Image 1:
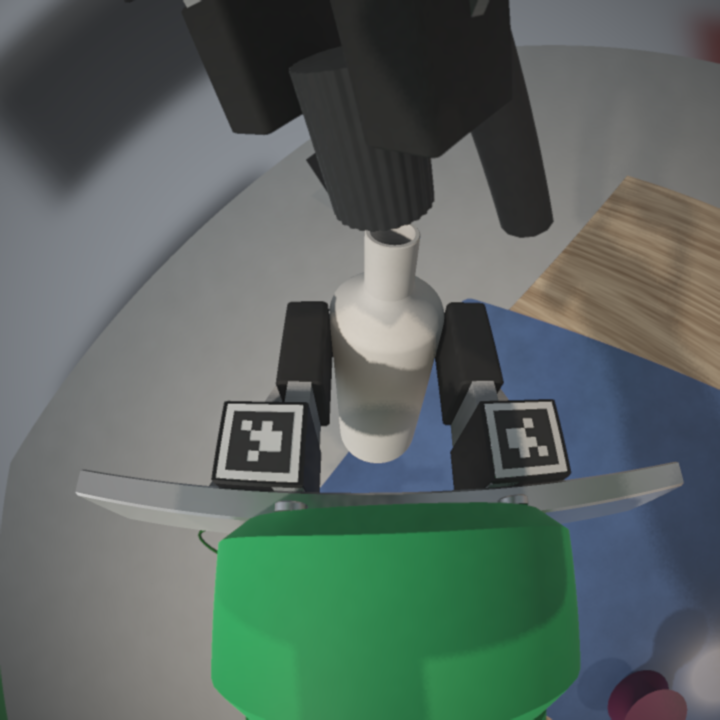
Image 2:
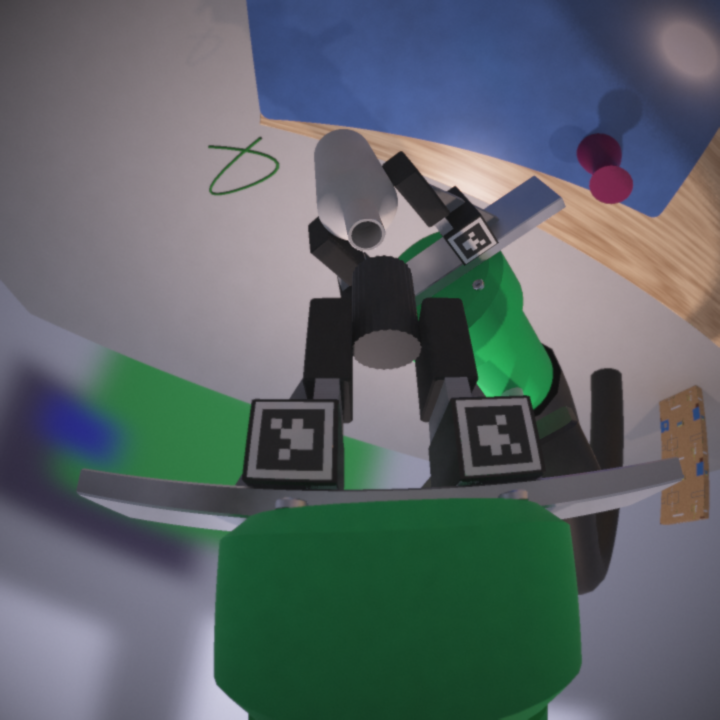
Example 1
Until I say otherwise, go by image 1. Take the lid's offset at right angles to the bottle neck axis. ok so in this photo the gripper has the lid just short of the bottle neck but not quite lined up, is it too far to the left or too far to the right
too far to the left
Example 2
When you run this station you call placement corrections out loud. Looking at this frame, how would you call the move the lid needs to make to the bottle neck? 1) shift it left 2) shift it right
2
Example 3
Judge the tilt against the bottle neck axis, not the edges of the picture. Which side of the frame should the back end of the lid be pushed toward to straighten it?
Right
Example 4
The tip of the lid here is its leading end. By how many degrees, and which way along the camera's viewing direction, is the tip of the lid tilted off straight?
5° away from the camera
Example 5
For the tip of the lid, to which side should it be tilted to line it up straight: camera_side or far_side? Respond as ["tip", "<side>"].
["tip", "camera_side"]
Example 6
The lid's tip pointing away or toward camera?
away
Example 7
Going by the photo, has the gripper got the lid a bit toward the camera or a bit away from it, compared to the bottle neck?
A bit toward the camera, 8.1 mm.
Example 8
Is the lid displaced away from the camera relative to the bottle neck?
No
